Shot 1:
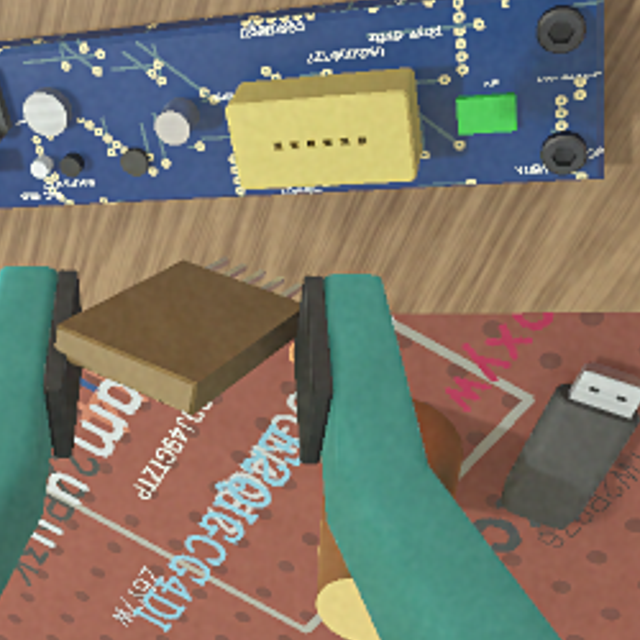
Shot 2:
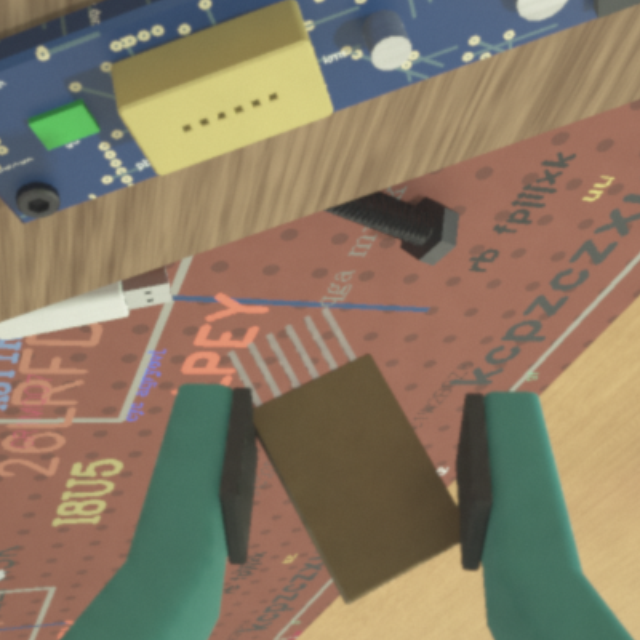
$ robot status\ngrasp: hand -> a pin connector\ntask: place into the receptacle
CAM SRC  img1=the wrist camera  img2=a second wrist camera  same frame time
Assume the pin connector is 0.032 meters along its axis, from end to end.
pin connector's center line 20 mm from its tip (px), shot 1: [187, 328]
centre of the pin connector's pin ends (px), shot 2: [278, 330]

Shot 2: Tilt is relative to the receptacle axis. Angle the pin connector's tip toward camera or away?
away

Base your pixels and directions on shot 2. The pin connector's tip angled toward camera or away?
toward
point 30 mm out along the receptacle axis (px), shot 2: [273, 286]
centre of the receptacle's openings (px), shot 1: [319, 143]
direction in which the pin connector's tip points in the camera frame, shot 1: [0.52, -0.28, 0.81]

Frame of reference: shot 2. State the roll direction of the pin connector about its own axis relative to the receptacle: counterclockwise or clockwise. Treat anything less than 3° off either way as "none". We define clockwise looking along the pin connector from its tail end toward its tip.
clockwise

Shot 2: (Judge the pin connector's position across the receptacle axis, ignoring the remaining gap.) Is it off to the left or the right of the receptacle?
left

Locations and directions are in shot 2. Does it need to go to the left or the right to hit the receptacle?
right

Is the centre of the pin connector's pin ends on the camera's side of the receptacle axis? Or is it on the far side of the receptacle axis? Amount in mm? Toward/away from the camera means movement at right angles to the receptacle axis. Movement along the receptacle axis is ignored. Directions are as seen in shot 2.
0 mm
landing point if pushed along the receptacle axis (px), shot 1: [324, 143]
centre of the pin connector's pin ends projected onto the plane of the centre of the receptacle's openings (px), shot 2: [224, 115]
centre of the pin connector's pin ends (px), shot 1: [271, 276]
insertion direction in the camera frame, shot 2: [-0.24, -0.85, 0.47]
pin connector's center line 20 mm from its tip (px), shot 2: [357, 475]
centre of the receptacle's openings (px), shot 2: [229, 113]

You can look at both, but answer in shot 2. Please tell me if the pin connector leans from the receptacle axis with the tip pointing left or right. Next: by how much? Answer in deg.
14.1° left

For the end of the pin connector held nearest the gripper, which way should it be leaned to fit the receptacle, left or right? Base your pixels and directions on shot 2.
left

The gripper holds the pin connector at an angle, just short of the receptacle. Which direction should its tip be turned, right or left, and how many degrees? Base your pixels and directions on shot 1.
Left, 18.1 degrees
